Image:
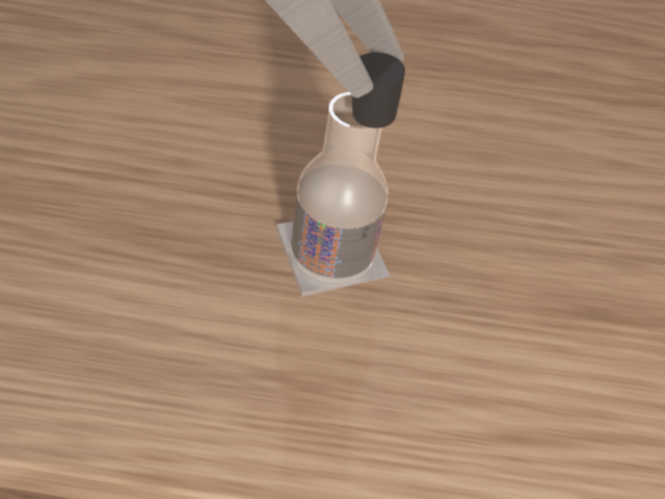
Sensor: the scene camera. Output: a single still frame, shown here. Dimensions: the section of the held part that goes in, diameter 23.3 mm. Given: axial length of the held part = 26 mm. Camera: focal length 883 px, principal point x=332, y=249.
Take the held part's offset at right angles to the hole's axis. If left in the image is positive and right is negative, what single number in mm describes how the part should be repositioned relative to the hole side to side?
+8.4 mm
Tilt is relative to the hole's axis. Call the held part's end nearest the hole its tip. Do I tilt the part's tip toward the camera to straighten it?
Yes.
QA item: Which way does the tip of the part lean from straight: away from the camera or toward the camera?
The tip leans 2.5° away from the camera.
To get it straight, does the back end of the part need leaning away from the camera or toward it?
Away from the camera
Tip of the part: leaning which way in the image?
Right
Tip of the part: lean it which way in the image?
Left
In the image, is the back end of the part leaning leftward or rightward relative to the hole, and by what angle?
Leftward, 4.6°
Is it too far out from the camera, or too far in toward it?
Too far in toward the camera, 3.4 mm.
